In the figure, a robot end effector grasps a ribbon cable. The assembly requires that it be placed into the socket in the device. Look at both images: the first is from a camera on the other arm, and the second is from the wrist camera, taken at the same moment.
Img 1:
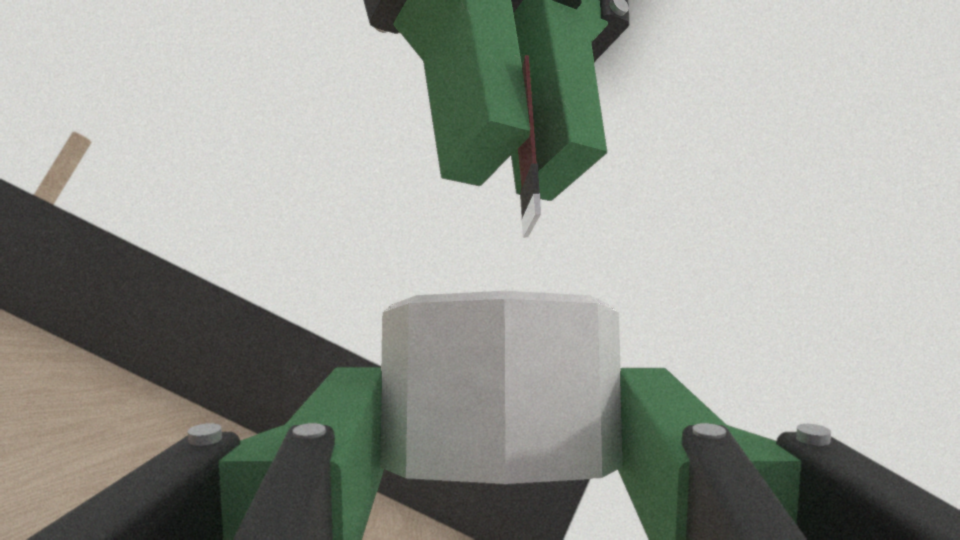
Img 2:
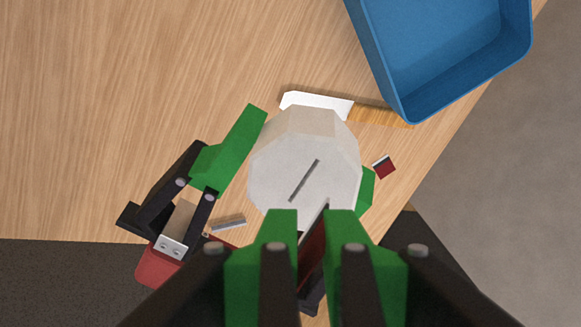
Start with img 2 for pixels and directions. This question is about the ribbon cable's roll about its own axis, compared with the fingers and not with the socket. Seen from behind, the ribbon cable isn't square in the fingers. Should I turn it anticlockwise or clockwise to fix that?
anticlockwise

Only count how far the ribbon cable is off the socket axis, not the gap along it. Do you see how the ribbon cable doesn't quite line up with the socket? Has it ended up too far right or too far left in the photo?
It's ended up too far right.

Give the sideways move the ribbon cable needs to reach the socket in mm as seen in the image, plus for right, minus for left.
-5.1 mm

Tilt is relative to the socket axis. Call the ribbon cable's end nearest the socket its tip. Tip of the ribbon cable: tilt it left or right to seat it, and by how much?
Left by 3°

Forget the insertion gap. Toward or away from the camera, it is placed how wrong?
Too far away from the camera

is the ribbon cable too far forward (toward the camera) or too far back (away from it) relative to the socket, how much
too far back, 6.6 mm

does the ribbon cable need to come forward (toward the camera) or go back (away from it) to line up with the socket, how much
forward, 6.6 mm

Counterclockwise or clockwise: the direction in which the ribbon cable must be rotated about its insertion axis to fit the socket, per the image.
clockwise

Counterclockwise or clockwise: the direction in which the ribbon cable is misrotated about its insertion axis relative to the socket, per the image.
counterclockwise

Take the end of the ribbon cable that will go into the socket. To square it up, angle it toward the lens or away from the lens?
Toward the lens

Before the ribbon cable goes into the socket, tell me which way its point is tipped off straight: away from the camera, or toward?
Away

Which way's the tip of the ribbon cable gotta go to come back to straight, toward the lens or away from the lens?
Toward
